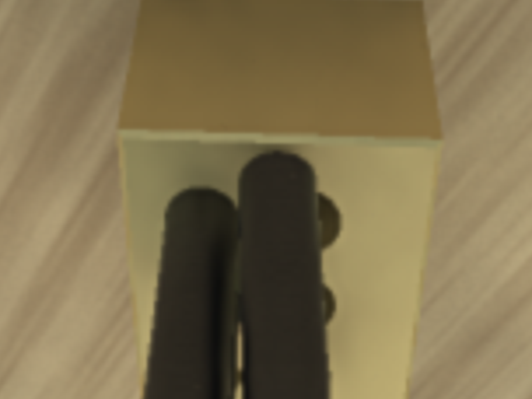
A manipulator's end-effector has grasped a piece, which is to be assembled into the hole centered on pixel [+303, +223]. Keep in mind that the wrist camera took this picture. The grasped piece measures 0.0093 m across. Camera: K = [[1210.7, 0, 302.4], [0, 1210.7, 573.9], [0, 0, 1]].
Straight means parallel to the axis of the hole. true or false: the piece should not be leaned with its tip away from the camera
false
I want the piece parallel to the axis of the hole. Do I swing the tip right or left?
Right
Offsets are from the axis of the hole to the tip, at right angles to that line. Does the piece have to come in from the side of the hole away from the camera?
No
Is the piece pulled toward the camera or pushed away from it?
pulled
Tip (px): (277, 182)
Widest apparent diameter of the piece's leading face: 79 px
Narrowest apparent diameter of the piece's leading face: 61 px
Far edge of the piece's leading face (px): (277, 212)
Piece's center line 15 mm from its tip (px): (281, 276)
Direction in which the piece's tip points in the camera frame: [-0.04, -0.86, 0.50]
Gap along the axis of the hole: 4.8 mm
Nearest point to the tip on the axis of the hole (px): (303, 245)
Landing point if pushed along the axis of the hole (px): (277, 161)
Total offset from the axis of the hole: 9.2 mm
